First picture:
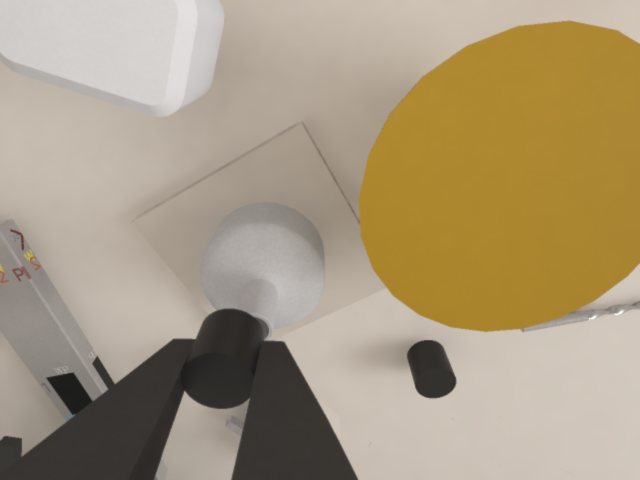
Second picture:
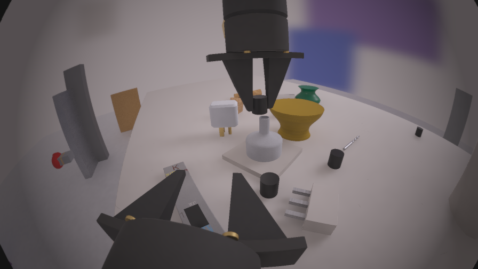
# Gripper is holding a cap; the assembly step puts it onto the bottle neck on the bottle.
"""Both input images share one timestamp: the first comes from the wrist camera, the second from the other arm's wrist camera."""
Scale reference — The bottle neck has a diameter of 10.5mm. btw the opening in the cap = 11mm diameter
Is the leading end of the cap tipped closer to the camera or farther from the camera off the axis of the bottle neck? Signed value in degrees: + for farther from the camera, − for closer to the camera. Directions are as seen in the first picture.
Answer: +1
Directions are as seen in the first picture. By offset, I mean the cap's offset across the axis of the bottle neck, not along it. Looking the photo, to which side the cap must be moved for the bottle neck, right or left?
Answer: Right
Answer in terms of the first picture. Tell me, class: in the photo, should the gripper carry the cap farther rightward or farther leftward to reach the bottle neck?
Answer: It should carry it farther rightward.
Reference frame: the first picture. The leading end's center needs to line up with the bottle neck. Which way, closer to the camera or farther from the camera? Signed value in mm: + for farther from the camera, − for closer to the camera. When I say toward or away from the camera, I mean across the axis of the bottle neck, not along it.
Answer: +1.5
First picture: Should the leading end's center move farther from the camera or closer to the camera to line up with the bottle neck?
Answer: Farther
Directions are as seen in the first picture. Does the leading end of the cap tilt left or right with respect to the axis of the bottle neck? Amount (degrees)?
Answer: Right, 1°
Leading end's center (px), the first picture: (232, 334)
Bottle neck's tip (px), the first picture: (252, 330)
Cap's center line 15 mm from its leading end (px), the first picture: (219, 378)
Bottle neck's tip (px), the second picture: (264, 117)
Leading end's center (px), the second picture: (259, 112)
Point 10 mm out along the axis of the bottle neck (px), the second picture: (264, 107)
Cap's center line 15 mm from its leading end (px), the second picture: (259, 97)
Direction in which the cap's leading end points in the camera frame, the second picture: [0.06, 0.90, 0.43]
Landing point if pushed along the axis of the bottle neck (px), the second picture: (259, 116)
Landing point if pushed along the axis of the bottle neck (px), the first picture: (235, 322)
